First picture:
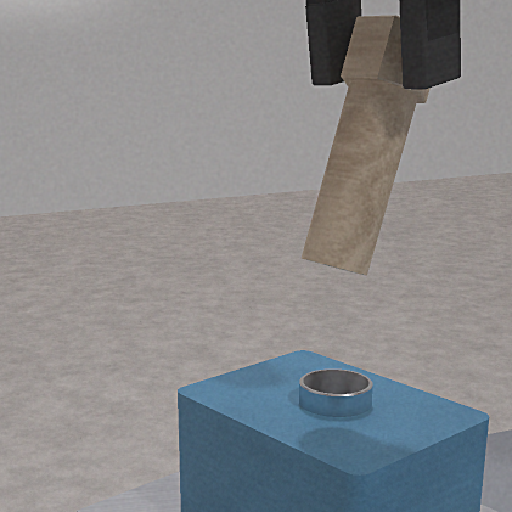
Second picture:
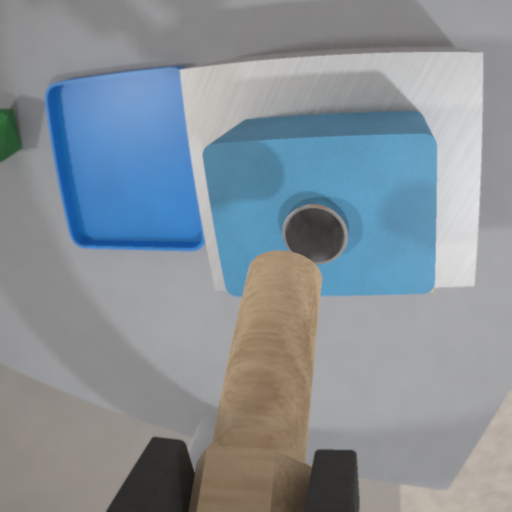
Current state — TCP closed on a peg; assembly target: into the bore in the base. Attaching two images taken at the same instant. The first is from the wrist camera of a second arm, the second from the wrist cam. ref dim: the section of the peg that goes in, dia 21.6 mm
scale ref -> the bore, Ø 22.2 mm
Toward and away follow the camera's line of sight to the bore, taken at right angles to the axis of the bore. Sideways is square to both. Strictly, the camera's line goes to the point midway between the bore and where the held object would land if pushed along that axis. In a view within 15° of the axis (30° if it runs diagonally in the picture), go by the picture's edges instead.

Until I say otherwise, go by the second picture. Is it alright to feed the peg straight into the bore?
No. Swing the peg's tail end 7.3° left and 18.9° toward the camera, pivoting on its leading end. Move the peg 4.9 mm right and 4.5 mm away from the camera. Then push it straight in.
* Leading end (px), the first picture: (333, 266)
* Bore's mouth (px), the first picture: (335, 381)
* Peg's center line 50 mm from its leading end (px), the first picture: (377, 111)
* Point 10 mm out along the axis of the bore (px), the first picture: (336, 353)
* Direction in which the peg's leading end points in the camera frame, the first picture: [-0.25, 0.96, 0.11]
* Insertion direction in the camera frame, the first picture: [0.02, 0.94, 0.33]
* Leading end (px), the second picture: (285, 276)
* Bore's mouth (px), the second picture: (314, 235)
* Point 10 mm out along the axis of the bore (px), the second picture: (310, 247)
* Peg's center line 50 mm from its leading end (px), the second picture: (260, 440)
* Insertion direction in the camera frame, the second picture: [0.02, -0.41, 0.91]
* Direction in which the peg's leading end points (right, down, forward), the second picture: [0.01, -0.70, 0.72]
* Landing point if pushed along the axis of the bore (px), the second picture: (305, 221)
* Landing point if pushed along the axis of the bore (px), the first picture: (329, 388)
